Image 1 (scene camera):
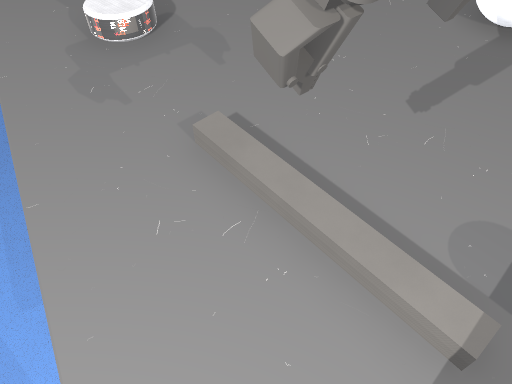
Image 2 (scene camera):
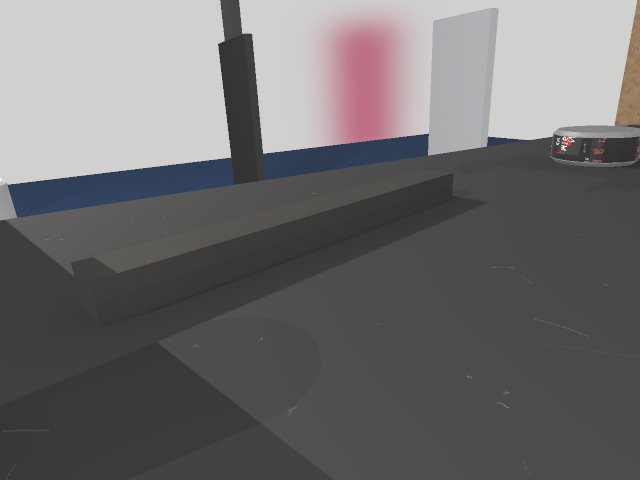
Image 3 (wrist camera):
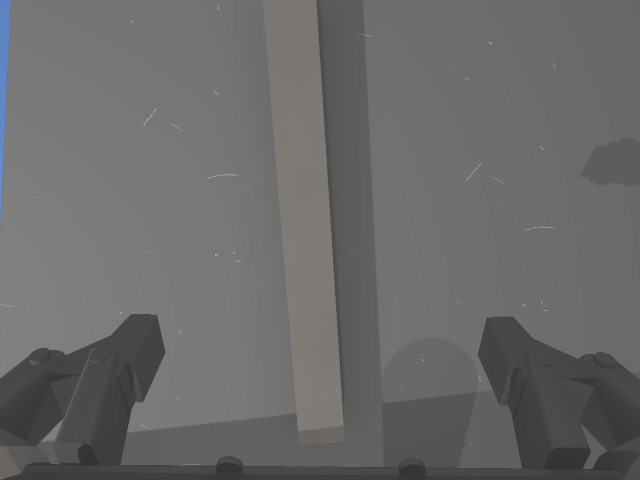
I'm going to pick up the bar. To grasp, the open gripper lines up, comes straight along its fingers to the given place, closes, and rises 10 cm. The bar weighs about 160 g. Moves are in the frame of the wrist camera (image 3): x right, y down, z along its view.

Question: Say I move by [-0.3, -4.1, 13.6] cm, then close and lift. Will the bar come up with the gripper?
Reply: Yes
